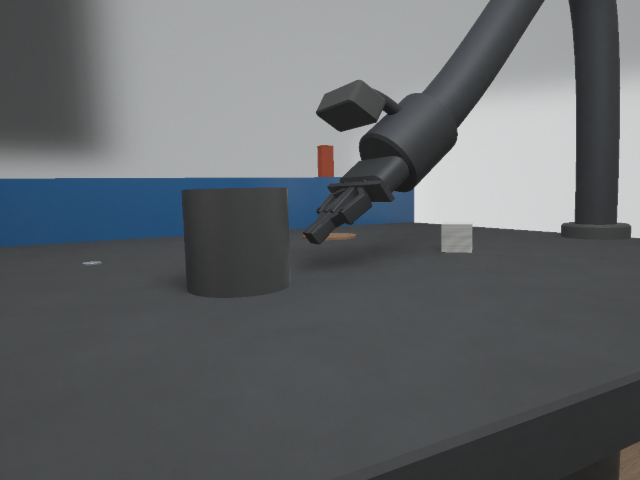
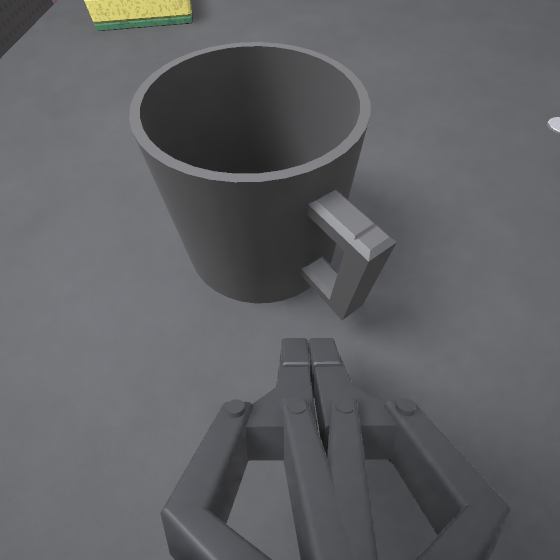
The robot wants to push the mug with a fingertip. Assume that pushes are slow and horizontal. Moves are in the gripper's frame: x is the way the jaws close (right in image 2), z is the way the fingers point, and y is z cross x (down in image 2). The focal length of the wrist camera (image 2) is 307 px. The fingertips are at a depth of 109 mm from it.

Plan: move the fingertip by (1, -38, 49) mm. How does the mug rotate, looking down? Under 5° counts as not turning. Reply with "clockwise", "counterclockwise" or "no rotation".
counterclockwise
